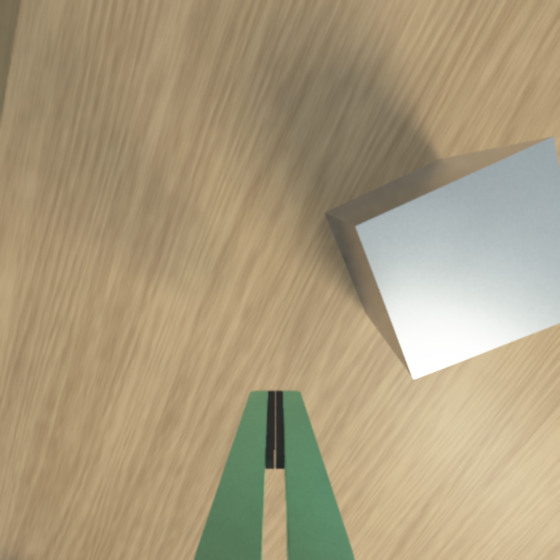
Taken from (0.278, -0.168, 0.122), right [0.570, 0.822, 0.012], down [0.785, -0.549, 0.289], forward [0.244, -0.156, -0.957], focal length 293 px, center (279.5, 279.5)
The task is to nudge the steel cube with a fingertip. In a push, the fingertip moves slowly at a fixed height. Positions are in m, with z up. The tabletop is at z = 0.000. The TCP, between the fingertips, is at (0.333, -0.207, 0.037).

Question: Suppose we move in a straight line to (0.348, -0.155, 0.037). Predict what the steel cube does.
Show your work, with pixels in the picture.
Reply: The push goes from (275, 394) to (431, 349).
In the picture, it goes mostly right.
The center of mass is at (428, 253). Projected to the push's height, it's at (449, 261).
The push's line passes below the center of mass.
Pushing right, below the center of mass, turns it counterclockwise.
Answer: It slides, and turns counterclockwise by about 20° (seen from above).

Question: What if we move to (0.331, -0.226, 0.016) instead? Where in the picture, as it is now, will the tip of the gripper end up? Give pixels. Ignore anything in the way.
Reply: (235, 381)

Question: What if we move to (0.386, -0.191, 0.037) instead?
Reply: (389, 470)

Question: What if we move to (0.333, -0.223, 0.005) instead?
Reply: (246, 366)
